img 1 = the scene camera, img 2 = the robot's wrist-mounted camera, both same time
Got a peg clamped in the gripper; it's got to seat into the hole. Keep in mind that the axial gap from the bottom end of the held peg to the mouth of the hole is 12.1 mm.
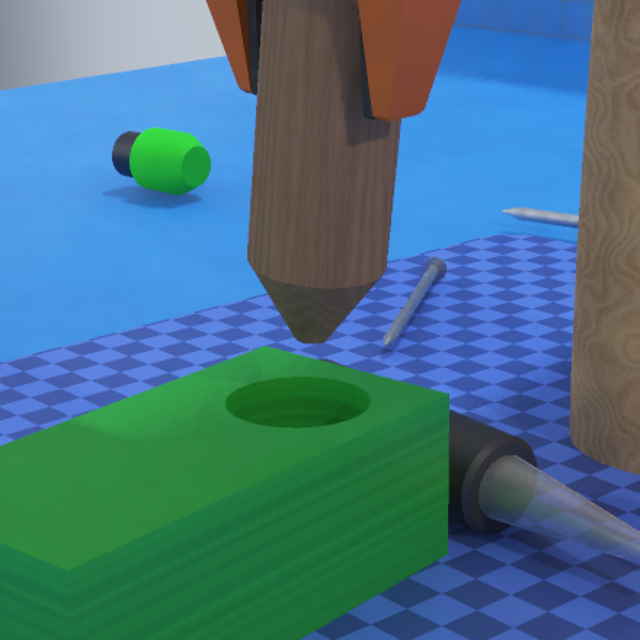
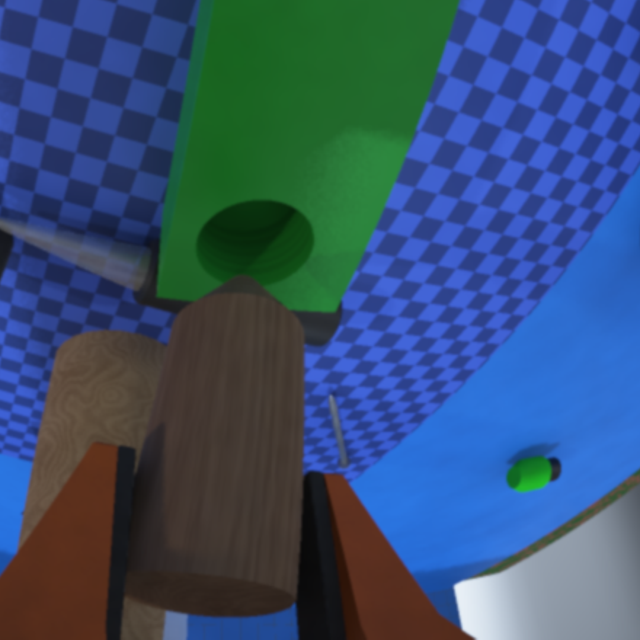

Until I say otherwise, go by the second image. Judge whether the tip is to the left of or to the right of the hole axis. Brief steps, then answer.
Tip at (242, 285), hole at (255, 246)
Gap along the axis ≈ 12.1 mm
Pushed straight in, it lands at (238, 242)
Its miss has a component of 16.0 px to the left
Scale that way ≈ 4.95 px/mm
Offset = 16.0 / 4.95 = 3.2 mm
So: left
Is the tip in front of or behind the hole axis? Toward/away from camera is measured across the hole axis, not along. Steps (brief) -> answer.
The second image: tip at (242, 285), hole at (255, 246)
The first image: tip at (310, 337), hole at (298, 401)
Let g be the gap along the axis, d the offset away from the second image's camera, and s the offset to the right in the second image
s ≈ -3.2 mm
In the second image it looks 6.9 mm out along the axis: 0.68 g + 0.73 d + 0.01 s = 6.9
In the first image it looks 10.3 mm out along the axis: 0.94 g + 0.32 d + 0.14 s = 10.3
Solving: g = 12.0 mm, d = -1.7 mm
So: in front
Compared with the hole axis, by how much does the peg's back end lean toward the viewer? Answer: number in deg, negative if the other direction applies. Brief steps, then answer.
If it were straight, the peg would be seen about 47° from end-on
It's seen about 44° from end-on
Its back end leans 47 - 44 = 3° toward the viewer, so its tip points away from the viewer
So: +3
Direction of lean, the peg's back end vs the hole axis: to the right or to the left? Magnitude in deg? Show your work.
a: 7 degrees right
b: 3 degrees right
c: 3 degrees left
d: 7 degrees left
Tip at (242, 285)
50 mm back along its center line: (209, 543)
If it were straight, that would be at (260, 549)
The difference has a component of 49.8 px to the left
At about 7.98 px/mm, that's 49.8 / 7.98 = 6.2 mm
Its back end leans asin(6.2 / 50) = 7° that way, so its tip points to the right
So: d
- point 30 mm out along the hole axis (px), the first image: (294, 226)
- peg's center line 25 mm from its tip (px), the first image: (322, 192)
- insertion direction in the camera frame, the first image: [0.02, 0.95, 0.32]
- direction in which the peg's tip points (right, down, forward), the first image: [-0.07, 0.90, 0.42]
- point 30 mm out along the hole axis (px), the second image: (269, 366)
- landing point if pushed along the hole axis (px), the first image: (311, 407)
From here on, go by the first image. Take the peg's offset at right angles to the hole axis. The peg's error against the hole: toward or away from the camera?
Toward
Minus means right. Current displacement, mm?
-2.3 mm
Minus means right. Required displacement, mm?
2.3 mm
